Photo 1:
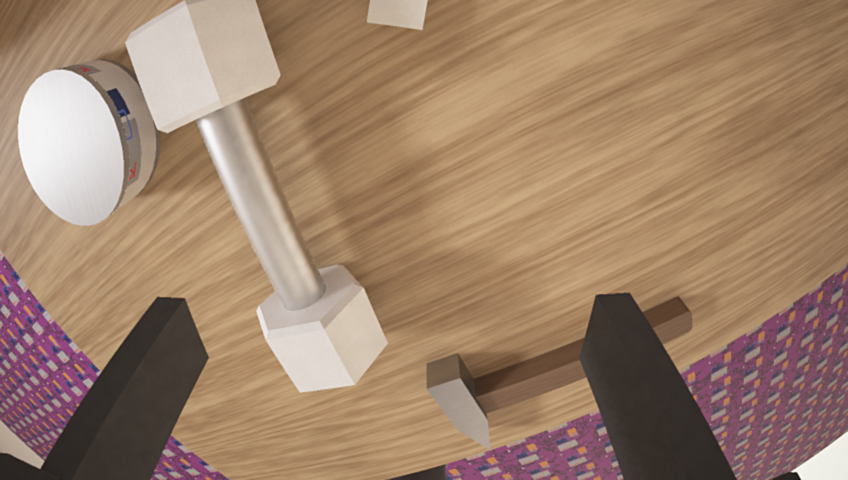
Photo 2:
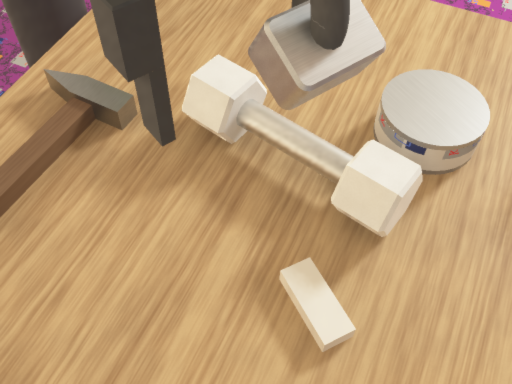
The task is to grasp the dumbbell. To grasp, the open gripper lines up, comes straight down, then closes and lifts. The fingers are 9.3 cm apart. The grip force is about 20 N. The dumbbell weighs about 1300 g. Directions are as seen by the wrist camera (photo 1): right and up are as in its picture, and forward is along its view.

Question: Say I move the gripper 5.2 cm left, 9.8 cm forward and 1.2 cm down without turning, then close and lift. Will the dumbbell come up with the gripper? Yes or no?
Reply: No

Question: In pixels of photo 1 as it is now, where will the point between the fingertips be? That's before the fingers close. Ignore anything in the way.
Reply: (294, 308)
